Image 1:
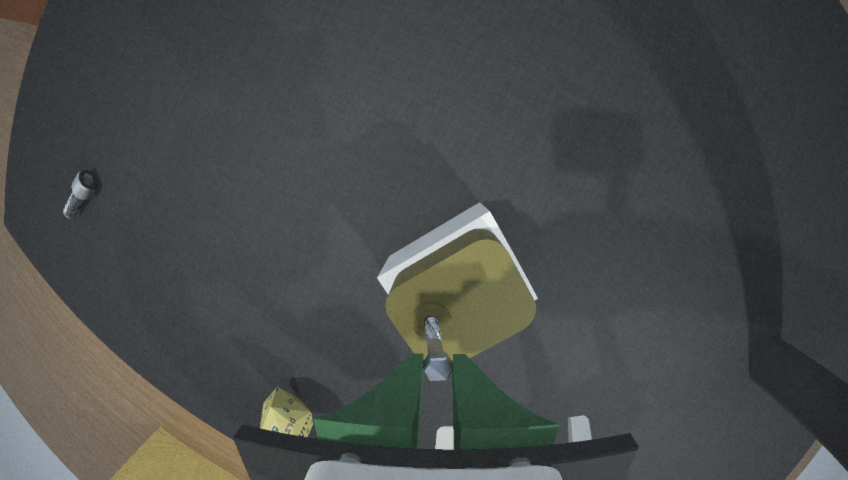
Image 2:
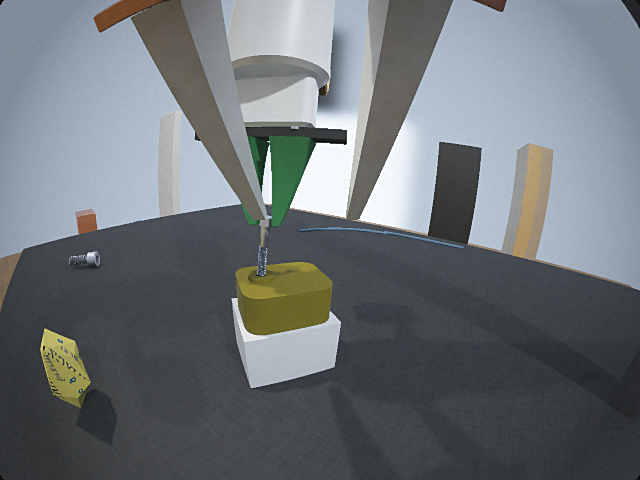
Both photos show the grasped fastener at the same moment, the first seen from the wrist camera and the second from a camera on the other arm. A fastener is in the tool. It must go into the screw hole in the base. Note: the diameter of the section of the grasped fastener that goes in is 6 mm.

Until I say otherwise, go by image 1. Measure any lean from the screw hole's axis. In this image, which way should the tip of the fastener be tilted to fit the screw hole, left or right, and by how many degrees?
Right, 5 degrees
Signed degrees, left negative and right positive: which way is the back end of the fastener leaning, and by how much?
+5°
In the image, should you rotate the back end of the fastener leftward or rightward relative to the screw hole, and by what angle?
Leftward, 5°
